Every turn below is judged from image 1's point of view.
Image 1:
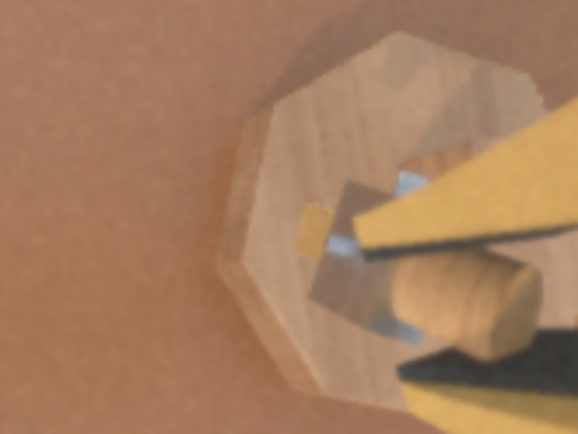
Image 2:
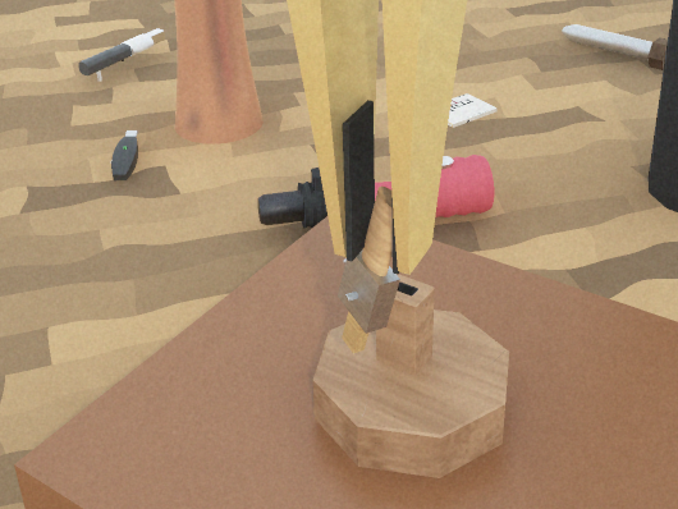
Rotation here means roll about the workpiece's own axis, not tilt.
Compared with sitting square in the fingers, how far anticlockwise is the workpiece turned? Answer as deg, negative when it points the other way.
-32
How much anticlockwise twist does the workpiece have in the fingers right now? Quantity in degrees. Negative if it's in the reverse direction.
-32
